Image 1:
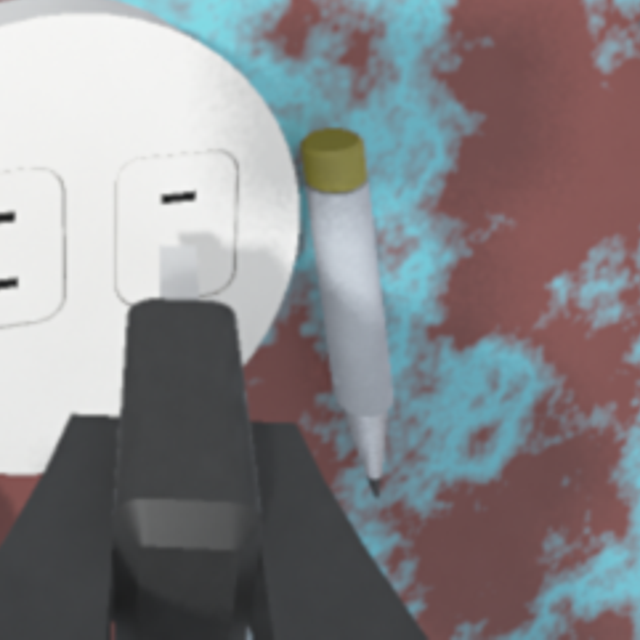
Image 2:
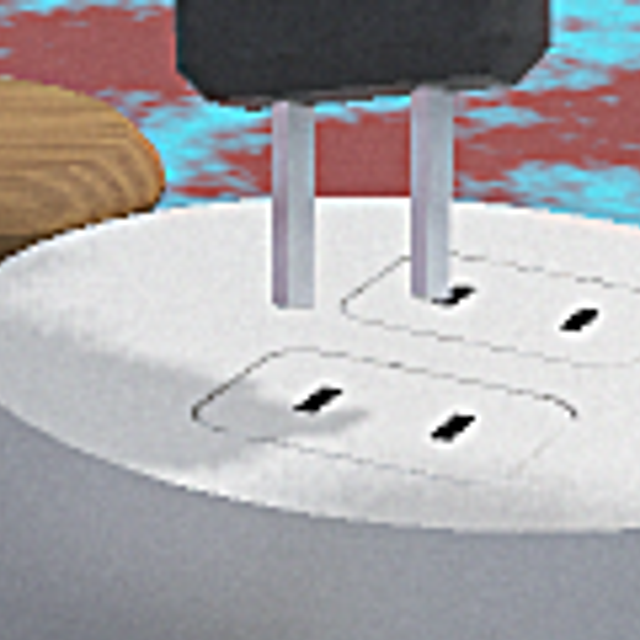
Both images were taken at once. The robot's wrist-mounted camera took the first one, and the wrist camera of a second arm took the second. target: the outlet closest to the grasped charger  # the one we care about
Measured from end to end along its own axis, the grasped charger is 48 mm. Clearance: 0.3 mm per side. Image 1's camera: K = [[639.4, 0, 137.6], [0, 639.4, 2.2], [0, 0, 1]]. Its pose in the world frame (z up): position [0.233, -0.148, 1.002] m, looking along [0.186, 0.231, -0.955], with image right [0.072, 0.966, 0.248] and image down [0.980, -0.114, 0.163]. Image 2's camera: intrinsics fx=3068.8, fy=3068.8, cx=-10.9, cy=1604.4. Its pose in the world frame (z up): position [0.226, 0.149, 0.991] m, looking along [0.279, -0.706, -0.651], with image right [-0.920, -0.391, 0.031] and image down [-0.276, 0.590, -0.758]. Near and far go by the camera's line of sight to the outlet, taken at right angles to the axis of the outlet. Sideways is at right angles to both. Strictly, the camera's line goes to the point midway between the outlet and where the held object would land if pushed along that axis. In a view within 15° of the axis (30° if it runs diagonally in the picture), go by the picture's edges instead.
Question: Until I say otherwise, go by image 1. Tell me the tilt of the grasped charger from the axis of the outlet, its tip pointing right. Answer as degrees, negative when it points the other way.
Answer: 20

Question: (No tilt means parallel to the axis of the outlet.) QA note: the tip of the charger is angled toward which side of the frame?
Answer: Right

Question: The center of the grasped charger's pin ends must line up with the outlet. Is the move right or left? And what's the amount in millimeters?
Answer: right, 4.4 mm

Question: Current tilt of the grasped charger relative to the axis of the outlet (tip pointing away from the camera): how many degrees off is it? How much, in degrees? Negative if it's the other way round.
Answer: -4

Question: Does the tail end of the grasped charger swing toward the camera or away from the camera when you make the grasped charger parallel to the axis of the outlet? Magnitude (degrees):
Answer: toward, 4°

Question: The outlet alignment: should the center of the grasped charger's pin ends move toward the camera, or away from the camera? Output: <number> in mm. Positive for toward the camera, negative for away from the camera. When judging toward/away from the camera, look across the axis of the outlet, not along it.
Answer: 2.5

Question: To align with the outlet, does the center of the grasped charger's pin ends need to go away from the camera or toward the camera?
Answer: toward

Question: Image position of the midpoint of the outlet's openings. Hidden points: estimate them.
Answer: (178, 228)

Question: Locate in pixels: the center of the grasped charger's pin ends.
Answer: (176, 275)

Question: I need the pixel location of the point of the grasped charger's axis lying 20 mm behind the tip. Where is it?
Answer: (178, 378)

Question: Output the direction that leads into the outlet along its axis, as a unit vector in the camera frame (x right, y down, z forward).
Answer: [-0.25, -0.16, 0.95]

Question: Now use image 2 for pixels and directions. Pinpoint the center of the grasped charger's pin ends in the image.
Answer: (361, 304)

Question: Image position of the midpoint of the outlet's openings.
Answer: (385, 413)

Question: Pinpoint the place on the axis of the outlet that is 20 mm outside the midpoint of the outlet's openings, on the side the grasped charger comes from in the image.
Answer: (412, 172)

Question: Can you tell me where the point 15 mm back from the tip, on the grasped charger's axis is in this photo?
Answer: (361, 115)

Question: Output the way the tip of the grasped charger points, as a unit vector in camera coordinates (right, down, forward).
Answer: [0.04, 0.94, 0.35]

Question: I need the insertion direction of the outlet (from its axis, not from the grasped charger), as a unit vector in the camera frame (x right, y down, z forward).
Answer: [-0.03, 0.76, 0.65]

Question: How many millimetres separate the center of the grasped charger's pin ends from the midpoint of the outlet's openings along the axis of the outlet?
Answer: 7.8 mm

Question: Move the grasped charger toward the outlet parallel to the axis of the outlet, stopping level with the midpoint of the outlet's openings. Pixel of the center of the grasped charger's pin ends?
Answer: (351, 394)

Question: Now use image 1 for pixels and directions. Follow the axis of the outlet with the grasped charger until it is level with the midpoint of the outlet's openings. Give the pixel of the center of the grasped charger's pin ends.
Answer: (163, 251)
